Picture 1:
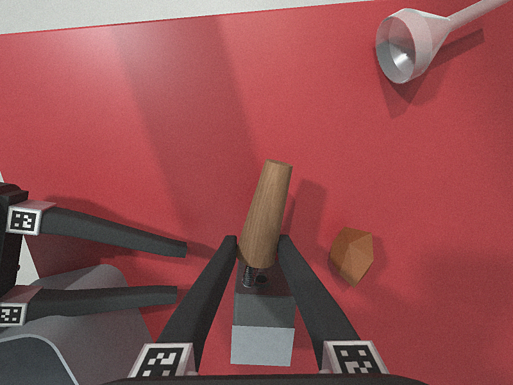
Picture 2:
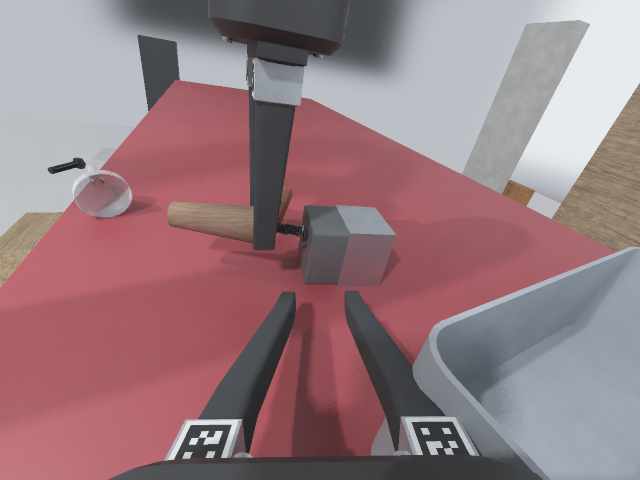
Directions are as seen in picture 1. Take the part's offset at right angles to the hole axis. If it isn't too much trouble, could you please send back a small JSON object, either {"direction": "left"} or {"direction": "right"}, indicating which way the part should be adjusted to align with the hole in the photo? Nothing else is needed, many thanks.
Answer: {"direction": "right"}
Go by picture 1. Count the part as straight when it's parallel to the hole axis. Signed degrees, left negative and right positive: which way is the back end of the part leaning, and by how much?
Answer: +10°
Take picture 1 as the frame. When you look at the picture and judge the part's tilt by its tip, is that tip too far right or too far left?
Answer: The tip is too far left.
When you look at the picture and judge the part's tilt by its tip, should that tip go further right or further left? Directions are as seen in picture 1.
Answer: The tip should go further right.
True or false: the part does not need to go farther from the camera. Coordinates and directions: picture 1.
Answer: False
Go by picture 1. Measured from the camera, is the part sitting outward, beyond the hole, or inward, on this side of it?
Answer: Inward
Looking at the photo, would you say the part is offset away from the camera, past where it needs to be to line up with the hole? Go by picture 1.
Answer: No
